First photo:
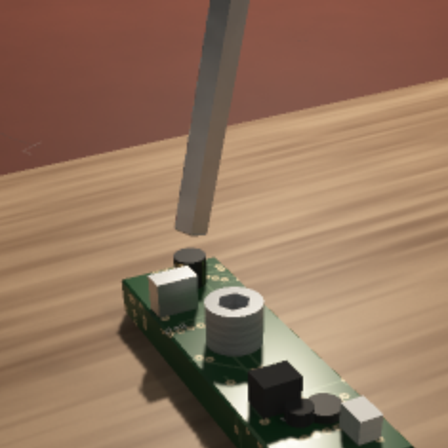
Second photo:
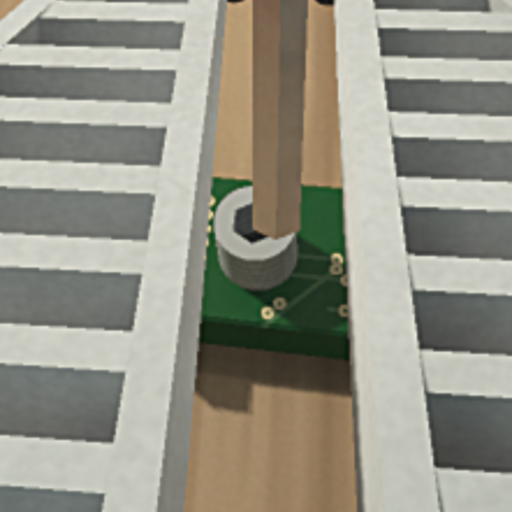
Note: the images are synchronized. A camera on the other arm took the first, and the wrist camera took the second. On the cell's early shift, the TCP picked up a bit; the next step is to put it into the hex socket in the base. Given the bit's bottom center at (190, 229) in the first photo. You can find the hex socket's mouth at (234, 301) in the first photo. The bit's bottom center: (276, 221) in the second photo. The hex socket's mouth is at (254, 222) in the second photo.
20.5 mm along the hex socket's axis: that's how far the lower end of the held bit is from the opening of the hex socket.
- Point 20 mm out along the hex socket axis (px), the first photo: (232, 209)
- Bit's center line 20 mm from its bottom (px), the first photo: (209, 118)
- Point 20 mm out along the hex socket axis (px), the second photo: (246, 147)
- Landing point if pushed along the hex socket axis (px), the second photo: (281, 295)
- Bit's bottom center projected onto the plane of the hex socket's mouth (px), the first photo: (195, 326)
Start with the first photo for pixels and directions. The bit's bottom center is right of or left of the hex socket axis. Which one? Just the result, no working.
Left
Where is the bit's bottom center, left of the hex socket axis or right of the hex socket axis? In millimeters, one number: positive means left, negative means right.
+8.2
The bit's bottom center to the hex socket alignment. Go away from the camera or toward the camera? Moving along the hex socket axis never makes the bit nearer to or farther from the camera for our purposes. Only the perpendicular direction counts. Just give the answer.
Away
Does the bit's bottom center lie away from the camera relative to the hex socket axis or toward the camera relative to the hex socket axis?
Toward
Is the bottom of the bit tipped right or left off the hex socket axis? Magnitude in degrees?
Left, 12 degrees
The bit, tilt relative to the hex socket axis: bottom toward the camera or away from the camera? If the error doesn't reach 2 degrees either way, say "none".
Toward
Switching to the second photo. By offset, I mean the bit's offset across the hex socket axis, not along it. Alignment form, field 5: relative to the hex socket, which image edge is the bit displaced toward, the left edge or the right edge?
Right edge
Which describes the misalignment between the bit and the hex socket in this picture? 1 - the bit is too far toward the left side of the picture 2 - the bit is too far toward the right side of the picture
2
